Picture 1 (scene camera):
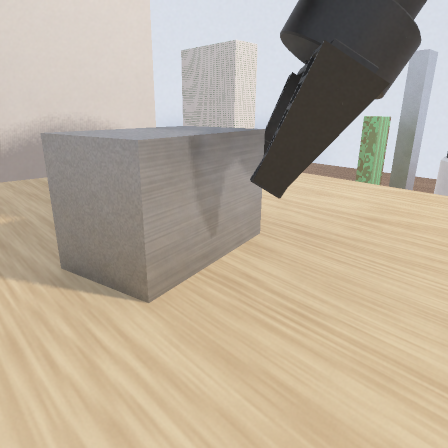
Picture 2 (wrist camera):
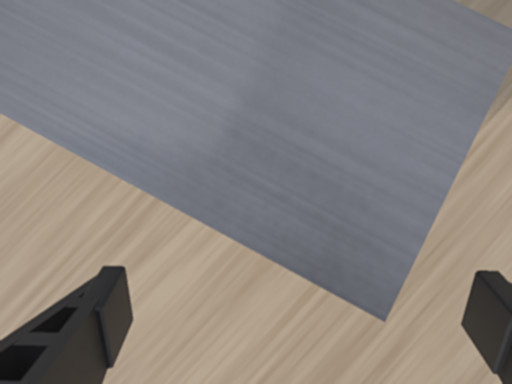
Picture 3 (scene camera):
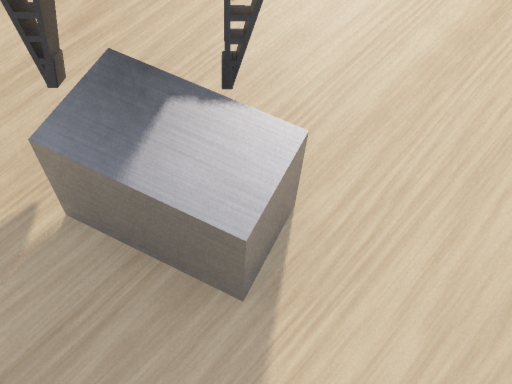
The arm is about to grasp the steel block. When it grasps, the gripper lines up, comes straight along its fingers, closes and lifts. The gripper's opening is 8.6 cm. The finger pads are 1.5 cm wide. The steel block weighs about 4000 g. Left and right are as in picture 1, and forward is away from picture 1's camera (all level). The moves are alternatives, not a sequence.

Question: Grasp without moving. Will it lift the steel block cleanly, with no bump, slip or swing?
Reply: No

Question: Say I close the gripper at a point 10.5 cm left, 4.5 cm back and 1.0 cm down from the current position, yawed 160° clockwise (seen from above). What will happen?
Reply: It slips out of the fingers as they lift.

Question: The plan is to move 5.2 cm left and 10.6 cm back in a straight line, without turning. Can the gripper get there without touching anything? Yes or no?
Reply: No

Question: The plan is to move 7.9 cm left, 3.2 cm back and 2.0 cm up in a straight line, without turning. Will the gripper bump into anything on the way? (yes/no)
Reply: yes

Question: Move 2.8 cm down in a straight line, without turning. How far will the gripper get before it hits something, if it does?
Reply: All the way

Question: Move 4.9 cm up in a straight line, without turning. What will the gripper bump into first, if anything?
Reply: Nothing

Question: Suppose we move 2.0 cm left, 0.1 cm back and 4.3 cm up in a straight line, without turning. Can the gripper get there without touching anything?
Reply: Yes
